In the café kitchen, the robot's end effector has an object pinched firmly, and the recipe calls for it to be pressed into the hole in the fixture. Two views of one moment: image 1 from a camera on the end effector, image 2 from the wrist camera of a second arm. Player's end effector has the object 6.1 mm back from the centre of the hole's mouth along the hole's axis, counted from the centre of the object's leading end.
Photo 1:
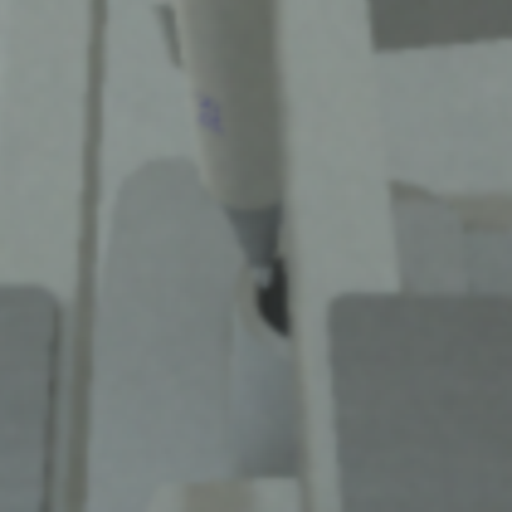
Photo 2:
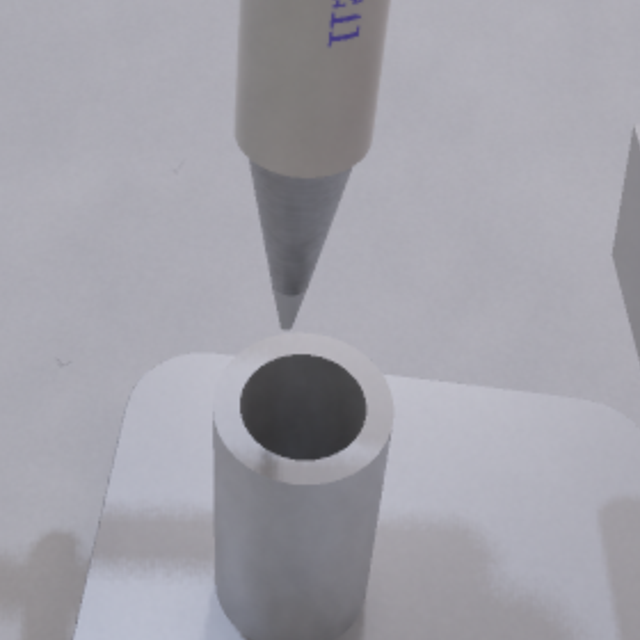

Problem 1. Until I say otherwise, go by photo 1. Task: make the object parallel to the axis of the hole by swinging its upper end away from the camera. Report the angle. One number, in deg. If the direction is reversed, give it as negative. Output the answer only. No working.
-1.0

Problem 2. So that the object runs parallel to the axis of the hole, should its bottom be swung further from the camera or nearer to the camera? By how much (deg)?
further, 1.0°
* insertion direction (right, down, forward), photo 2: [0.02, 0.65, 0.76]
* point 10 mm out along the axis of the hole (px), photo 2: x=307, y=347
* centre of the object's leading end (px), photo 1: x=264, y=284

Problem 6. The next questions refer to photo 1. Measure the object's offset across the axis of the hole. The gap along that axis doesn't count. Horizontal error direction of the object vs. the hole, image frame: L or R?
L

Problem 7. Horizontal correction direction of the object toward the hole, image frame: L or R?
R

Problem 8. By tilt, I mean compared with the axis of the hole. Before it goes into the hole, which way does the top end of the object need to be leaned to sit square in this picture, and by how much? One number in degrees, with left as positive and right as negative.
-5.4°
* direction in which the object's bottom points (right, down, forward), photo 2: [-0.01, 0.71, 0.70]
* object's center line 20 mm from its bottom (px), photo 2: x=299, y=176
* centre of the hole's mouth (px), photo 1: x=303, y=296
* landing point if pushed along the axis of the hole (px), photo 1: x=263, y=309
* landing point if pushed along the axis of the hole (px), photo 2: x=284, y=361
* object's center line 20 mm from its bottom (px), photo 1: x=252, y=192

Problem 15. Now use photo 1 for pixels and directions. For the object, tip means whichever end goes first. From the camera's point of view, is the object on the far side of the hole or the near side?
The near side
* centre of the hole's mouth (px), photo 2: x=303, y=405
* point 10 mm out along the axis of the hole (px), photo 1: x=306, y=255
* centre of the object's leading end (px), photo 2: x=286, y=326

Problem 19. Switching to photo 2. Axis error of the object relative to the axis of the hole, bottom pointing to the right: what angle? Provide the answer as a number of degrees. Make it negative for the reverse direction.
-1.3

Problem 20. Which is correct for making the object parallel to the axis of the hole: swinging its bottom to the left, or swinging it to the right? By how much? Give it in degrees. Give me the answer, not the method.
right, 1.3°
